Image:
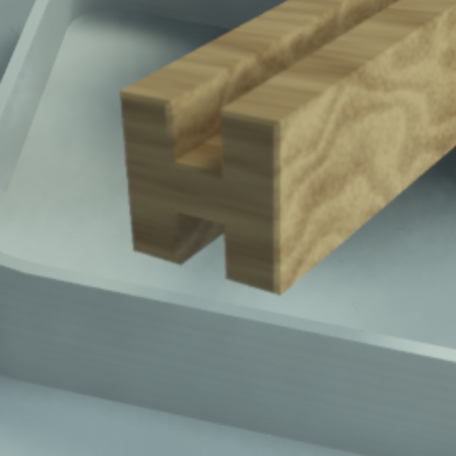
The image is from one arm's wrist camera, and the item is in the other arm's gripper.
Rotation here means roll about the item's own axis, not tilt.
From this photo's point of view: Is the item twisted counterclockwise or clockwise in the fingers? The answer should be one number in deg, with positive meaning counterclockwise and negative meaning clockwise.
+19

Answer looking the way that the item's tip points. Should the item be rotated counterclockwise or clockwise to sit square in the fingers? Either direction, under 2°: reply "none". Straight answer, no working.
counterclockwise

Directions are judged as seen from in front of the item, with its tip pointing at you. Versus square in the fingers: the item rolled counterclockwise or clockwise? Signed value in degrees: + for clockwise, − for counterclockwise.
-19
